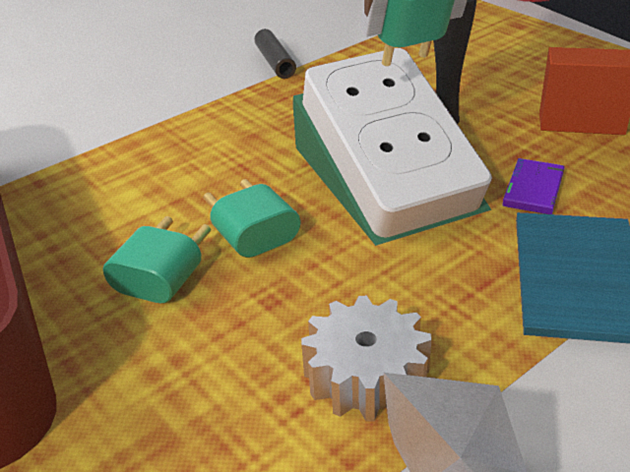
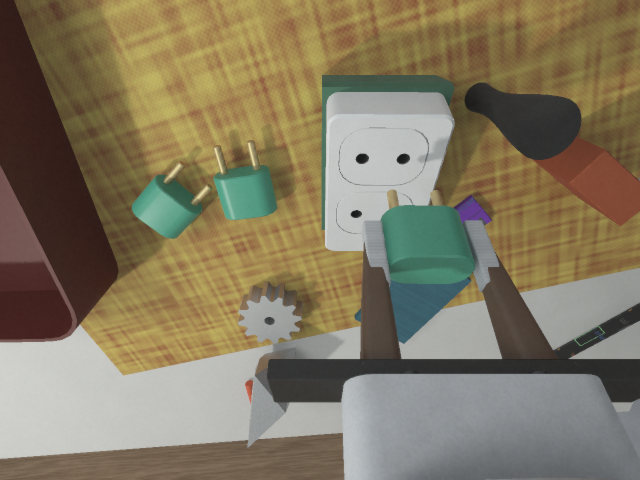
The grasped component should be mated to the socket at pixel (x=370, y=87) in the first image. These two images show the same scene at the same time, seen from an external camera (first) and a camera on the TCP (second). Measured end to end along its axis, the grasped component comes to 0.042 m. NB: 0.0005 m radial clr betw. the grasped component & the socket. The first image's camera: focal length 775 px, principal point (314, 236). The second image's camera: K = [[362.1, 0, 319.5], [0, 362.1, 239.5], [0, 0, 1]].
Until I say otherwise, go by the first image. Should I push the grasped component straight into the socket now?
Not yet. Move the grasped component 12.7 mm left and 3.1 mm toward the camera. Then guide it straight in.

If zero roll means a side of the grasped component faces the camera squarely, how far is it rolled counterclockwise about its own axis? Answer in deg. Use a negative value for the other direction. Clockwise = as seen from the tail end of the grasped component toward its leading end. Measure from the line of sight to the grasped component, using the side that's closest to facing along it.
+35

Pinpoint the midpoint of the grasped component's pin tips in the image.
(404, 59)

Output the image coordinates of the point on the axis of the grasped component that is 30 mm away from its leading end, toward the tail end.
(417, 5)

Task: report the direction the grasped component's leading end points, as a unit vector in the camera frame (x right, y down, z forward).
[-0.08, 0.57, 0.82]

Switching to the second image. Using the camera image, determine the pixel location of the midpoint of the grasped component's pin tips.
(413, 192)

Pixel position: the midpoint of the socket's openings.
(382, 158)

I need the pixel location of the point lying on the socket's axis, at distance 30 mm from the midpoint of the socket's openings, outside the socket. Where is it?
(390, 204)

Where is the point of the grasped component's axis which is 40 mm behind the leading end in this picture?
(429, 266)

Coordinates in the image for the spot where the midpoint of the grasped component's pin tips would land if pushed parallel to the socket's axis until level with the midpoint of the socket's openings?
(407, 167)

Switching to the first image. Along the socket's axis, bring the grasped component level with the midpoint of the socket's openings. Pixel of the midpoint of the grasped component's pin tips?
(398, 88)

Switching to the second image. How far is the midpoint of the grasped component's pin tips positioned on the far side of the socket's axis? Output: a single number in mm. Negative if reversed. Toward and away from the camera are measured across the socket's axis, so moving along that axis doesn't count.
+8.1

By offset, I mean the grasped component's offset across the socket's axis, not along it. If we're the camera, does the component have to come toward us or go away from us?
toward us
